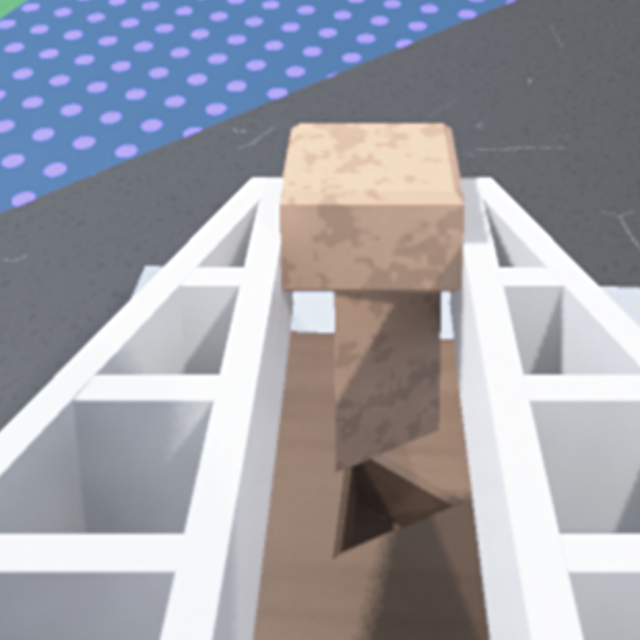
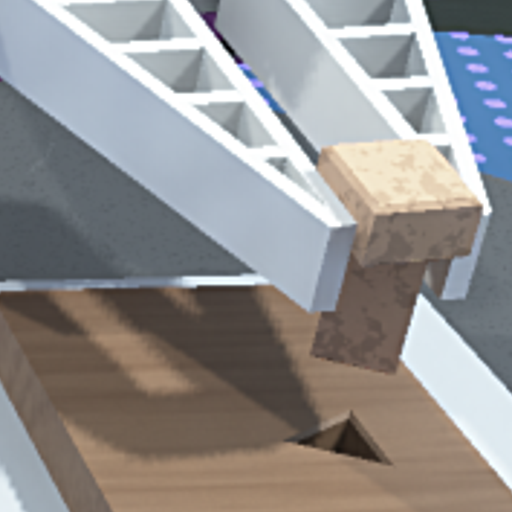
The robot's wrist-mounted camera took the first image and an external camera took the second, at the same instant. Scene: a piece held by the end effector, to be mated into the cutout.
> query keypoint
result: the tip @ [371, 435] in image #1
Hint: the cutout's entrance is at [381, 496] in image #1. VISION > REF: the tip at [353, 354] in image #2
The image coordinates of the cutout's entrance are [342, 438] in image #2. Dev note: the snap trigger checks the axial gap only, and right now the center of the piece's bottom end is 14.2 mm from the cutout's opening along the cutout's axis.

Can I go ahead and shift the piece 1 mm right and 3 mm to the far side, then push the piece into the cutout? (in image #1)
No. Tilt the piece's rear end 9° to the near side, pivoting on its tip. Turn it 5° clockwise, as seen from its rear end. Then make that move, and push it straight in.
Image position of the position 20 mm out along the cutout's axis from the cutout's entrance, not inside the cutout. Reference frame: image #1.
[379, 381]
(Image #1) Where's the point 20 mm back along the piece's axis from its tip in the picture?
[371, 288]
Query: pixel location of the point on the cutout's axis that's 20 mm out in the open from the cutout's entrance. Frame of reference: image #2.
[361, 332]
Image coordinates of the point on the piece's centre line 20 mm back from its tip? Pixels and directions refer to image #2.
[380, 255]
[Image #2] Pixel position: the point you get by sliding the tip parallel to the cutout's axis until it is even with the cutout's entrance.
[339, 429]
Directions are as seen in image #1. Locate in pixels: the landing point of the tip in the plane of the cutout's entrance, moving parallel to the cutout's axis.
[374, 516]
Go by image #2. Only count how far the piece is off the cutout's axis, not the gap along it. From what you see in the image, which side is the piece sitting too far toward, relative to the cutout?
The left
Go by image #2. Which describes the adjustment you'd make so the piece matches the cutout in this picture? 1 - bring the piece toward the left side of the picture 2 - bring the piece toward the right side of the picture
2
